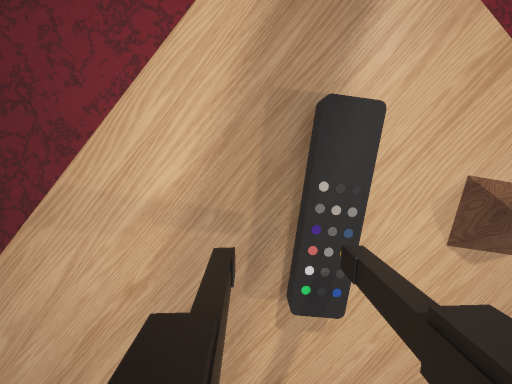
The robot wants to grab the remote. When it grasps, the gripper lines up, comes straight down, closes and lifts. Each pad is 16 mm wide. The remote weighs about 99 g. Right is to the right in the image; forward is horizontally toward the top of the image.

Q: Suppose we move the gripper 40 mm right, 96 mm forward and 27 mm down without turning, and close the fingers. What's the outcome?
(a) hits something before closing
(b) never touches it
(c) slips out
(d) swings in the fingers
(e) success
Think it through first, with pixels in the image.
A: Open fingertips: (292, 111) and (389, 112)
Their height above the table: 9 mm
Way in: clear.
The fingers overlap it by 9 mm from their tips.
Width at the pads: 43 mm
Once gripped, the pads press on it head-on.
Weight: about 99 g
Center of mass: (330, 212), 75 mm horizontally from the middle of where it's gripped
The pads can hold that.
Answer: e
